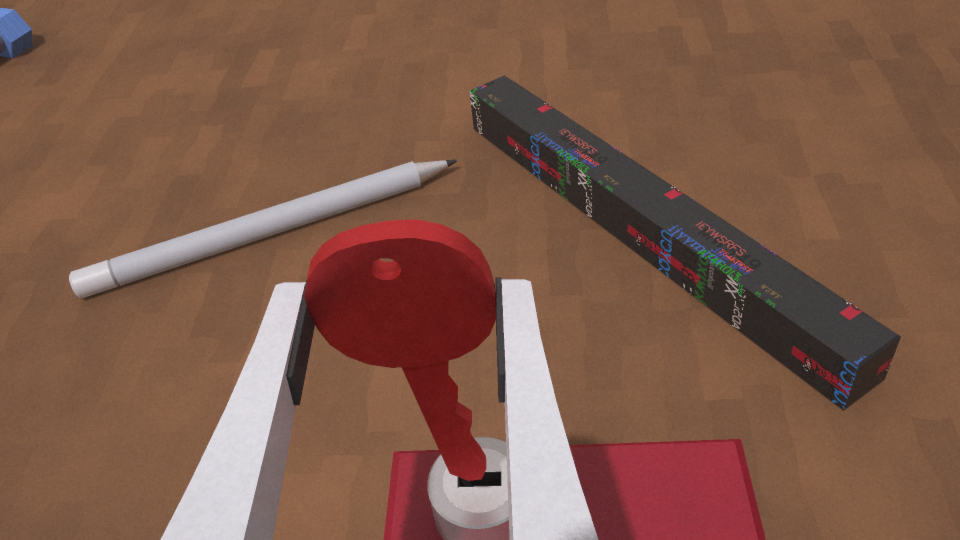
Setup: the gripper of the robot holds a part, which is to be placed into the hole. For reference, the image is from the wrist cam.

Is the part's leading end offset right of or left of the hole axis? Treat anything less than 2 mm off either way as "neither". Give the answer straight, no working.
neither
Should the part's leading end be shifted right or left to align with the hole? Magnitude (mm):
0.6 mm right
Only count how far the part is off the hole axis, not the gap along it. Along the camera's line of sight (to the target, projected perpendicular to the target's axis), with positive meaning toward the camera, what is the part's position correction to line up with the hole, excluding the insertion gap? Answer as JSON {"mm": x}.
{"mm": -3.3}
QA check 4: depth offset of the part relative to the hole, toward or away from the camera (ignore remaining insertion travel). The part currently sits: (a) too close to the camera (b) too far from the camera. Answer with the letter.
a
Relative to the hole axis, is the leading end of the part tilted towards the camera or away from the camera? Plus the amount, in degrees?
0 degrees
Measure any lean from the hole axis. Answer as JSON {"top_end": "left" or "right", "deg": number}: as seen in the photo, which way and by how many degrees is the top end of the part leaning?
{"top_end": "left", "deg": 7}
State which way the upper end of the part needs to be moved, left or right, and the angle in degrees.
Right, 7 degrees
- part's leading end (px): [475, 473]
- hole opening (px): [479, 479]
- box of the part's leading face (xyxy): [468, 466, 481, 480]
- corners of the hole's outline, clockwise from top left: [457, 473], [501, 471], [501, 485], [457, 487]
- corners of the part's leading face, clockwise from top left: [468, 468], [481, 466], [481, 479], [468, 480]
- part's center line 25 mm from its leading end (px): [439, 388]
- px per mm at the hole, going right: 5.4
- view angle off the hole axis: 33 degrees
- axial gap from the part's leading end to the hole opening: 7.2 mm
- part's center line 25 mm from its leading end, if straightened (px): [459, 383]
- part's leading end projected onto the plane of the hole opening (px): [478, 495]
